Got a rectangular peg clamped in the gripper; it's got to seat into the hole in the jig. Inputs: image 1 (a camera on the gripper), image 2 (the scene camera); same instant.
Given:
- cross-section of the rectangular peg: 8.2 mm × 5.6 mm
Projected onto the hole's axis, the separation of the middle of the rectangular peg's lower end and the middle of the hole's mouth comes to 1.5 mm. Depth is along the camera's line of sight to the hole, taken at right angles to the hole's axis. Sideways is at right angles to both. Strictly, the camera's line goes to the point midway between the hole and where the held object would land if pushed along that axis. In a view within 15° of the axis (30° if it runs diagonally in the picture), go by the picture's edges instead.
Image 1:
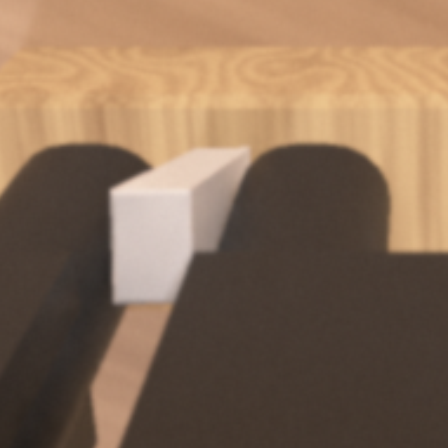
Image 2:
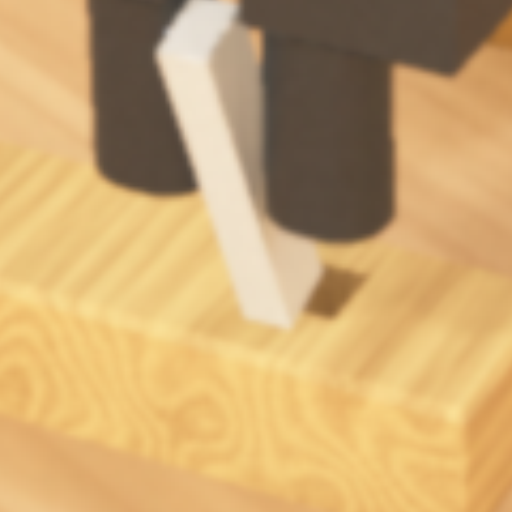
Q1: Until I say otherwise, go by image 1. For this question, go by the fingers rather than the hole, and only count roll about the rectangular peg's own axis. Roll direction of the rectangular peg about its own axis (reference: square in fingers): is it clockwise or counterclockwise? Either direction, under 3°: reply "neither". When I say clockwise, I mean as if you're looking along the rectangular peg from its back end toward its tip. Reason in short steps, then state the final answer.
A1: Across its tip, its midline runs from [223, 147] to [225, 224]
Square in the fingers, that would run from [223, 147] to [224, 224]
So it's rolled about 0°
Answer: neither
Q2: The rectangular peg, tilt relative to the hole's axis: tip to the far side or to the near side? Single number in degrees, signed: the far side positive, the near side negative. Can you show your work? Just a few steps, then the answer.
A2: Tip at [224, 186]
30 mm back along its center line: [180, 223]
If it were straight, that would be at [169, 332]
The difference has a component of 96.8 px to the near side
At about 10.5 px/mm, that's 96.8 / 10.5 = 9.2 mm
Its back end leans asin(9.2 / 30) = 18° that way, so its tip points to the far side
Answer: 18
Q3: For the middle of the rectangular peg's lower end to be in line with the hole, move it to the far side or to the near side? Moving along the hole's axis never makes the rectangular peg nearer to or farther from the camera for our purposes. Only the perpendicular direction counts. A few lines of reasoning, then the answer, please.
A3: Image 1: tip at [224, 186], hole at [205, 219]
Image 2: tip at [284, 295], hole at [324, 290]
Let g be the gap along the axis, d the offset away from image 1's camera, and s the offset to the right in image 1
s ≈ 0.6 mm
In image 1 it looks -4.0 mm out along the axis: 0.46 g + 0.89 d = -4.0
In image 2 it looks -0.5 mm out along the axis: 0.82 g + 0.37 d + 0.44 s = -0.5
Solving: g = 1.4 mm, d = -5.2 mm
Answer: Far side
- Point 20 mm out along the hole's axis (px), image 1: [170, 311]
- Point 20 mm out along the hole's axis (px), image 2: [321, 135]
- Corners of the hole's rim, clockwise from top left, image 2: [315, 260], [371, 275], [333, 320], [277, 305]
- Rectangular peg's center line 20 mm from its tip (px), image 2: [245, 175]
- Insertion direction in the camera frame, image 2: [0.01, 0.89, 0.46]
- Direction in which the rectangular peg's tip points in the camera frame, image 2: [0.18, 0.72, 0.67]
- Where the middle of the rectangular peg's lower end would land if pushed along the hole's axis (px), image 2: [284, 306]
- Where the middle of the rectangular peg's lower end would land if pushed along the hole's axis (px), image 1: [226, 180]
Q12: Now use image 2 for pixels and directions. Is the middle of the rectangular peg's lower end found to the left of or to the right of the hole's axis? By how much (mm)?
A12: Left, 4.4 mm
